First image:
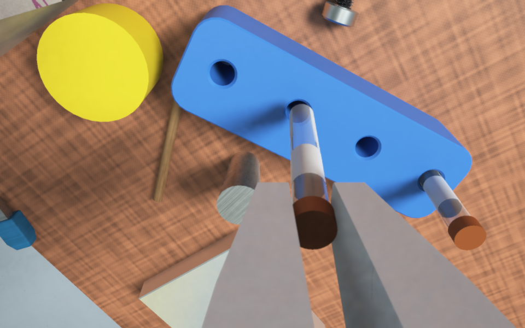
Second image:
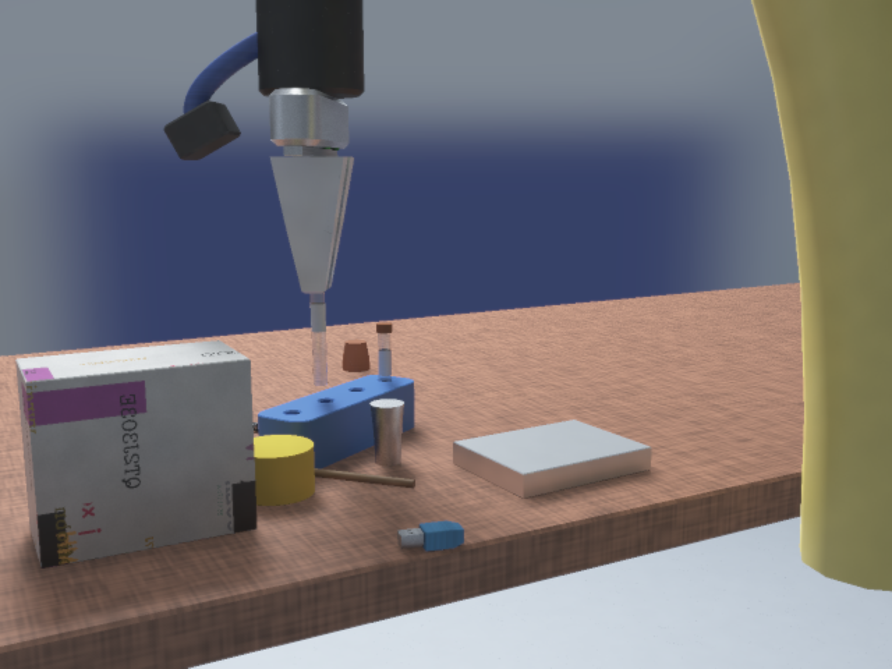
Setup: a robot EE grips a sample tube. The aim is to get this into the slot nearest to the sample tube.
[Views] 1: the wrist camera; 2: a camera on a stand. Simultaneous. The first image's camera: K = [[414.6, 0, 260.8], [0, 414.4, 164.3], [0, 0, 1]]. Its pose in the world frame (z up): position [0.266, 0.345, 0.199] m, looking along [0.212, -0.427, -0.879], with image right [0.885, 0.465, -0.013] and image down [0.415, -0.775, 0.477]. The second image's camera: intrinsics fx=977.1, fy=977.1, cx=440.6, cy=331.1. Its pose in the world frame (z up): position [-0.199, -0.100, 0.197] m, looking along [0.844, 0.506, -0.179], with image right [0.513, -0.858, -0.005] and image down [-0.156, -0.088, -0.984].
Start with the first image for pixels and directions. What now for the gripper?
Move the sample tube 0.0013 m to the left and 0.0032 m away from the viewer. Then push it straight in.
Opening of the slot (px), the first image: [297, 112]
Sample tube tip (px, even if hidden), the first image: [301, 114]
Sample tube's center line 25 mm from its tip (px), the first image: [304, 141]
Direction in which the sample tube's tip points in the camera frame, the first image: [0.05, -0.47, 0.88]
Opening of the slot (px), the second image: [326, 400]
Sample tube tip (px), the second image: [320, 384]
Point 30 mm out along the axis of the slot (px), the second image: [324, 356]
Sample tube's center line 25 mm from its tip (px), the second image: [319, 348]
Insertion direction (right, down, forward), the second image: [0.00, 0.98, 0.18]
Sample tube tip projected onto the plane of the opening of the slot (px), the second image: [321, 400]
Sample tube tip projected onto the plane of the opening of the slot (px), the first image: [299, 105]
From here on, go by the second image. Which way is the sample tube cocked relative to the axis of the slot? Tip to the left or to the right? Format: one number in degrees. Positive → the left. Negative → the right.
-0.5
